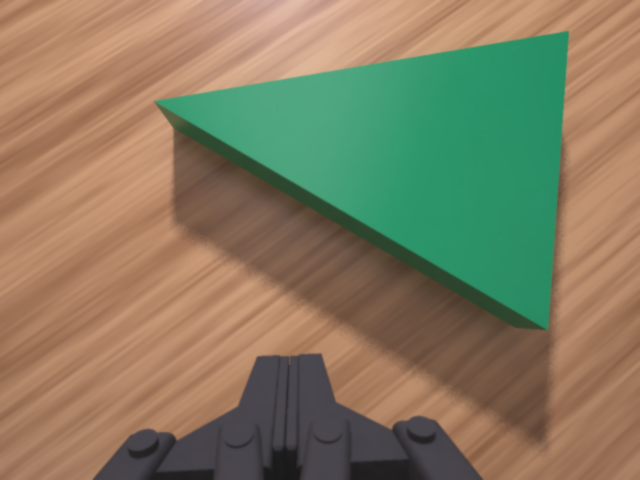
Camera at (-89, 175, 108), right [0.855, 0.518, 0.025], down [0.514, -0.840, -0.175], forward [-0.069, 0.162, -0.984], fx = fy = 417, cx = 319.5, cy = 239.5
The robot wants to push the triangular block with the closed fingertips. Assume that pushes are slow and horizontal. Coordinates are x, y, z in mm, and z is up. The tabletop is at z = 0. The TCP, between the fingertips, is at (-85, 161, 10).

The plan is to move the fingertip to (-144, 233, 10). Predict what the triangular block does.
It slides, and turns clockwise by about 35° (seen from above).
